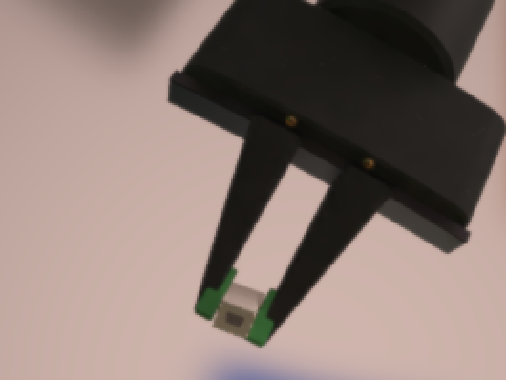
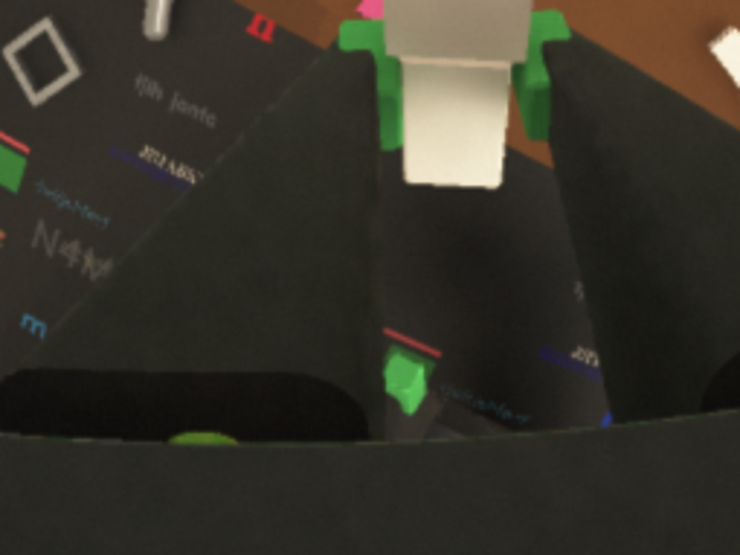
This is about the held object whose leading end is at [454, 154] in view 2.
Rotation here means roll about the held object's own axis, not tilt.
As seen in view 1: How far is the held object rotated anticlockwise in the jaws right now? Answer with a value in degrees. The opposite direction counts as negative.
7.4
